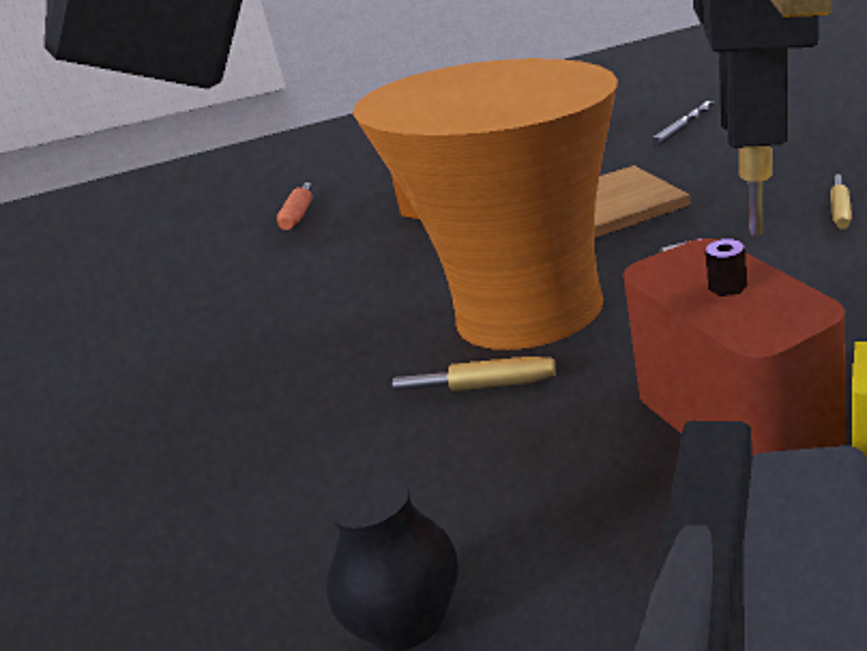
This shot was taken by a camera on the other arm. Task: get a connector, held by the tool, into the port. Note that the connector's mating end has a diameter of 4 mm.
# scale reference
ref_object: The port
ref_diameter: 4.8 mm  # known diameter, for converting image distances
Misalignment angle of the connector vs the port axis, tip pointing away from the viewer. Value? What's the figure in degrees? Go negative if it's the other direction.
2

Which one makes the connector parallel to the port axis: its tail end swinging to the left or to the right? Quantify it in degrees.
left, 2°

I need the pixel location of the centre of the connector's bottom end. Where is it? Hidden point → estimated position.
(756, 233)

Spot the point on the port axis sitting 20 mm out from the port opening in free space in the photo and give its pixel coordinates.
(719, 182)

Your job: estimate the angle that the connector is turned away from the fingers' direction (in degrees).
0°

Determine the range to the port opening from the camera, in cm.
25.3 cm

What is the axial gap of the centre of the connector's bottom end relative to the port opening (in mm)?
3.0 mm

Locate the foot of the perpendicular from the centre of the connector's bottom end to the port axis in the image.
(724, 238)

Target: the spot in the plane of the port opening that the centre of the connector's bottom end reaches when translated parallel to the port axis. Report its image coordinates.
(757, 242)
